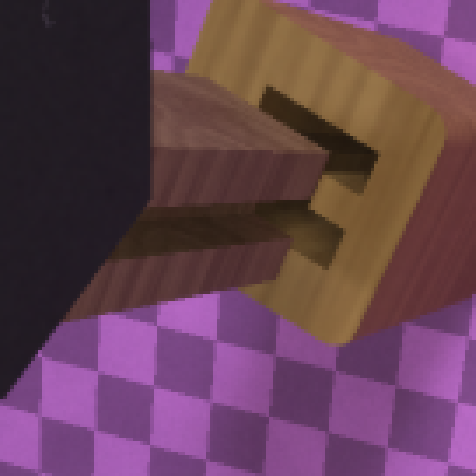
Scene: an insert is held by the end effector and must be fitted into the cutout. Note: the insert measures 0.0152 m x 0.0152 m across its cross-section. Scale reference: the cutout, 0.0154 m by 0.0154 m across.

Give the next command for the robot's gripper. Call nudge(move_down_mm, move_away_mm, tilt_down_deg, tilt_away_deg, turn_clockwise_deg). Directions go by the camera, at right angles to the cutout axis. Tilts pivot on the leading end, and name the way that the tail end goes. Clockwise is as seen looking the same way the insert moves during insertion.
nudge(-0.1, 0.0, 0, 0, 0)
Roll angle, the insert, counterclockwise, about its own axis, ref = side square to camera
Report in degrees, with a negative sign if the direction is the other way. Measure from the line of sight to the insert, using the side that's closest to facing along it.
-31
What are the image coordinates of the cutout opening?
(298, 179)
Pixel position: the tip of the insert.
(242, 181)
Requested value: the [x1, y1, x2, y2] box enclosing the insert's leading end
[163, 78, 324, 279]
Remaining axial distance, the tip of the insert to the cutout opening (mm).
12.5 mm
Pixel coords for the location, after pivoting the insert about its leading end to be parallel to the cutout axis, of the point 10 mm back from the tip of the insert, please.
(188, 181)
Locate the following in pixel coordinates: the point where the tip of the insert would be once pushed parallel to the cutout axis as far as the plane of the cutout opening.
(297, 180)
